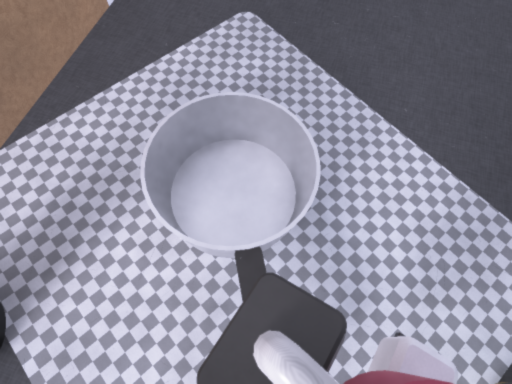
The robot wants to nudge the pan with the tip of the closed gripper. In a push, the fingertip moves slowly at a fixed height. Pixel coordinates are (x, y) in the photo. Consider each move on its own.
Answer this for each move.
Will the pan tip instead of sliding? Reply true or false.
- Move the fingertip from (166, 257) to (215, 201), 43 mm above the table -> false
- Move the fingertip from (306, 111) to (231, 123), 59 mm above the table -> false
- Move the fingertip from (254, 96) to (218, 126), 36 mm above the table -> false
